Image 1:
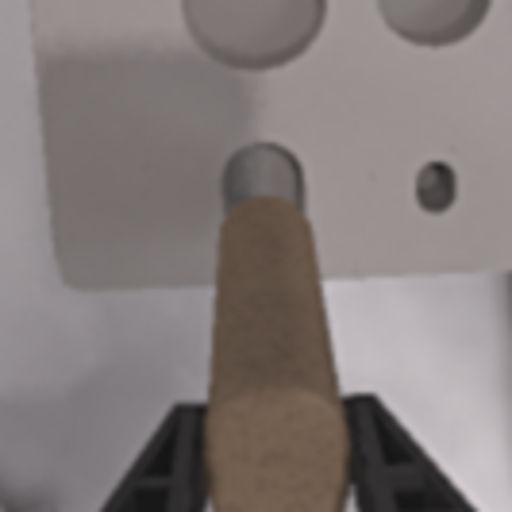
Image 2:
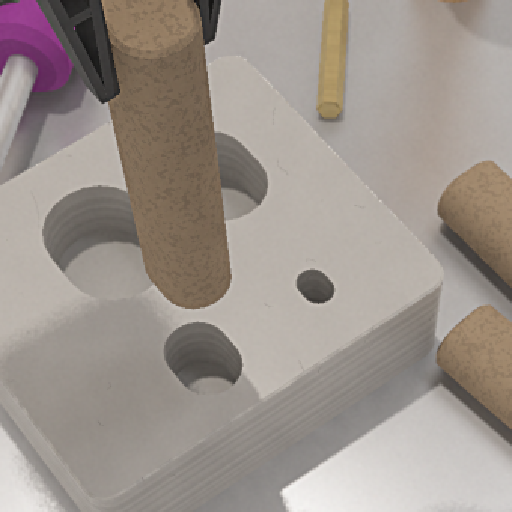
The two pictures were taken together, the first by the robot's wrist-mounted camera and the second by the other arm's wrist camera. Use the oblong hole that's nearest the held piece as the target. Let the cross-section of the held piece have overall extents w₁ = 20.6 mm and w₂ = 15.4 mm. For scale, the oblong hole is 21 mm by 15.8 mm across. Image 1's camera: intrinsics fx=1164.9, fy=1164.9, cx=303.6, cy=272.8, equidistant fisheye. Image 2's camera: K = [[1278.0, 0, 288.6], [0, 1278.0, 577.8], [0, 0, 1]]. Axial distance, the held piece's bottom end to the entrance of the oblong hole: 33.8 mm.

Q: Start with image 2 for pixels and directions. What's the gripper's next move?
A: It's lined up and straight, so guide it straight in.
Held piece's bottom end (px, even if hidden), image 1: [266, 254]
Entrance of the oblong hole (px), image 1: [263, 195]
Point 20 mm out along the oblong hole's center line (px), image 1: [265, 228]
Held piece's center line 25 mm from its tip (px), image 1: [270, 313]
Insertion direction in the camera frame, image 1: [-0.05, -0.35, 0.94]
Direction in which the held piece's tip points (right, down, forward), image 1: [-0.05, -0.35, 0.94]
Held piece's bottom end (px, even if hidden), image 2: [188, 272]
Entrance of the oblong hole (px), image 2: [203, 357]
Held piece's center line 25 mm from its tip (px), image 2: [175, 194]
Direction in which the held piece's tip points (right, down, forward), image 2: [0.03, 0.38, 0.93]
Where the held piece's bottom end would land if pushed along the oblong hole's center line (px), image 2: [203, 357]
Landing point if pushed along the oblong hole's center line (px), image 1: [263, 195]
